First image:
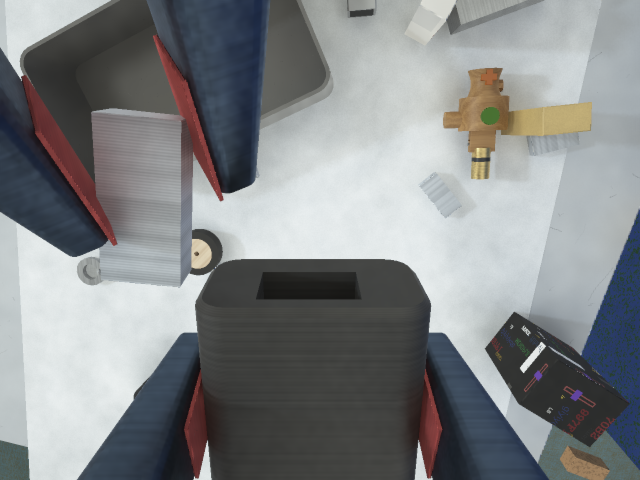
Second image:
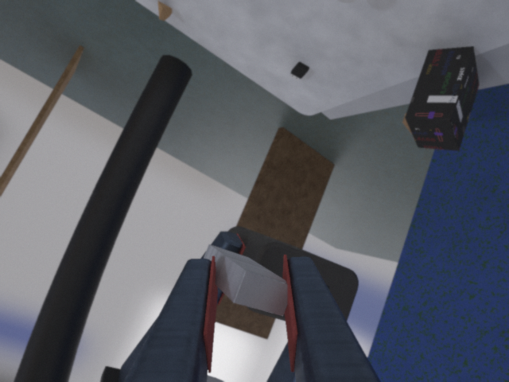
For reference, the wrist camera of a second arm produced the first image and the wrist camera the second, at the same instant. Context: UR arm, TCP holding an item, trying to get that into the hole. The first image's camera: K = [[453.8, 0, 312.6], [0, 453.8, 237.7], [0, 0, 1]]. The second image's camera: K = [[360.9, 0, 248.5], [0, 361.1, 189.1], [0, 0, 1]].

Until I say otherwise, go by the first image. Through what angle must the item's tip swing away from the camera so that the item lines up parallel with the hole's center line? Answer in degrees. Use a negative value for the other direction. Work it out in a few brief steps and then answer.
Tip at (148, 275)
30 mm back along its center line: (145, 127)
If it were straight, that would be at (128, 126)
The difference has a component of 0.9 px closer to the camera
At about 0.99 px/mm, that's 0.9 / 0.99 = 0.9 mm
Its tail end leans asin(0.9 / 30) = 2° that way, so its tip points farther from the camera
=> -2
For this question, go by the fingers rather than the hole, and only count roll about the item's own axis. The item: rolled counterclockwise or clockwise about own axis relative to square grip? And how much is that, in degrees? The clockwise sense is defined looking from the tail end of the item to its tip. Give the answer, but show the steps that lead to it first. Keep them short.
Across its tip, its midline runs from (110, 271) to (186, 278)
Square in the fingers, that would run from (106, 278) to (186, 272)
So it's rolled about 24° clockwise
=> 24° clockwise
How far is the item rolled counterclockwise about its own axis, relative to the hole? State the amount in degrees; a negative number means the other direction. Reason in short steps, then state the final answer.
Across its tip, its midline runs from (110, 271) to (186, 278)
Matched to the hole, that would run from (110, 271) to (186, 278)
So it's rolled about 0°
=> 0
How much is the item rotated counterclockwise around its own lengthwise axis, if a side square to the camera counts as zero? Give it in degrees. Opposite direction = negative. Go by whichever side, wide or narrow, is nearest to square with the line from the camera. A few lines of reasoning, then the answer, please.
Across its tip, its midline runs from (110, 271) to (186, 278)
Square to the camera, that would run from (107, 277) to (187, 273)
So it's rolled about 19° clockwise
=> -19
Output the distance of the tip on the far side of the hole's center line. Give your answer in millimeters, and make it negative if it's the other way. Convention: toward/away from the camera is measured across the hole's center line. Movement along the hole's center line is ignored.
9.2
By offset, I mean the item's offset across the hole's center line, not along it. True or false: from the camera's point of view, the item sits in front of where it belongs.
False
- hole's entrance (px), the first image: (309, 284)
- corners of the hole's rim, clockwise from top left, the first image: (262, 271), (355, 271), (361, 299), (255, 299)
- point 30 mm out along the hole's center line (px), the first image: (308, 133)
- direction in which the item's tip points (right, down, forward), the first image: [-0.10, 0.94, 0.33]
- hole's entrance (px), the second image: (302, 295)
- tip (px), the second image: (224, 262)
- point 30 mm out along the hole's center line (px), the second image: (347, 326)
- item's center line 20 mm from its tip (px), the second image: (246, 279)
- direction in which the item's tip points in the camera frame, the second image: [-0.39, -0.07, 0.92]
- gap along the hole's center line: 1.0 mm
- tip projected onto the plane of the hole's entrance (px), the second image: (223, 261)
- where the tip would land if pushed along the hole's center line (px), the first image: (148, 279)
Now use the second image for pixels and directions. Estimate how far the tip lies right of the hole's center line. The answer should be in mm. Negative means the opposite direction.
-30.0
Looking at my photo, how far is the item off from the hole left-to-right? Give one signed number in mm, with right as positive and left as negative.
-30.0 mm
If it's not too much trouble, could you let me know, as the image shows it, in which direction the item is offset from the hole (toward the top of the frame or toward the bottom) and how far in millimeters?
Toward the top of the frame, 14.7 mm
